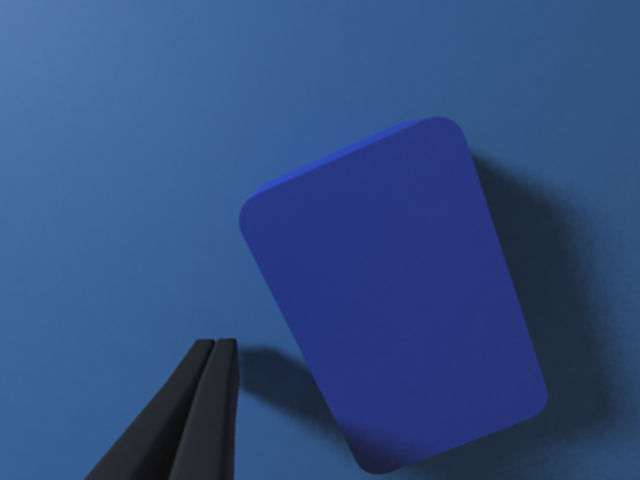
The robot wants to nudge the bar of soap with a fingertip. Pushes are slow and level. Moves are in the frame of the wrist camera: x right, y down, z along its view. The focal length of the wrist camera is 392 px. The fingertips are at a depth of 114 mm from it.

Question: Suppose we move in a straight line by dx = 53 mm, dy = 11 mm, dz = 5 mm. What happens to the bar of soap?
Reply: It slides, and turns counterclockwise by about 30° (seen from above).

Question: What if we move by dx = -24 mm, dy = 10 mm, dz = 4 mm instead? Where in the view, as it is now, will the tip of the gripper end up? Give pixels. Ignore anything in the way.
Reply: (141, 389)

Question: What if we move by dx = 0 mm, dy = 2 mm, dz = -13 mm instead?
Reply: (205, 382)
